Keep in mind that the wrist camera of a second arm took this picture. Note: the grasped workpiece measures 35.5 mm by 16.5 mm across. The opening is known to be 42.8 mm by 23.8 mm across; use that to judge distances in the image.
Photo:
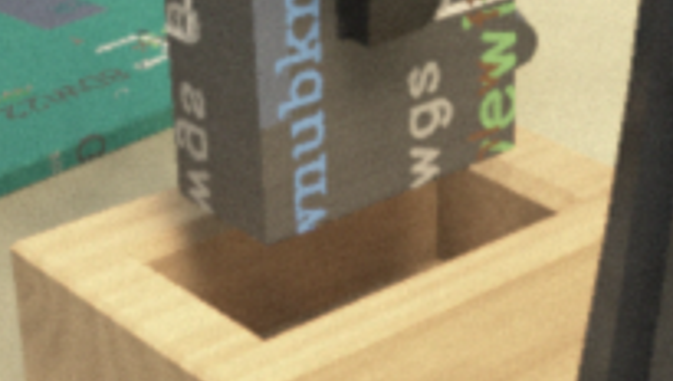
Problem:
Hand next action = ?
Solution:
It's lined up and straight, so slide it straight in.
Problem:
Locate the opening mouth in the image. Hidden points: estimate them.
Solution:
[360, 223]
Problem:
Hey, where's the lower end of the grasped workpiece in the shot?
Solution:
[352, 172]
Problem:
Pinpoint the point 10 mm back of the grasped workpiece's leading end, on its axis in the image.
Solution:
[349, 92]
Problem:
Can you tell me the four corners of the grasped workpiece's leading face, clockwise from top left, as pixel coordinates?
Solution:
[178, 196], [425, 107], [516, 150], [267, 248]
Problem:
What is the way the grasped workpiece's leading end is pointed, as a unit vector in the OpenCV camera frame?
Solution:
[-0.02, 0.92, 0.39]
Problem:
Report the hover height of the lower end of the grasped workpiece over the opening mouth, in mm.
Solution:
6.1
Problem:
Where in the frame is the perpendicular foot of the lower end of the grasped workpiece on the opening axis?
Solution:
[358, 175]
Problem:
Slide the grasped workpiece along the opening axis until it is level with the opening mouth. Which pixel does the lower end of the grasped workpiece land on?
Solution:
[354, 220]
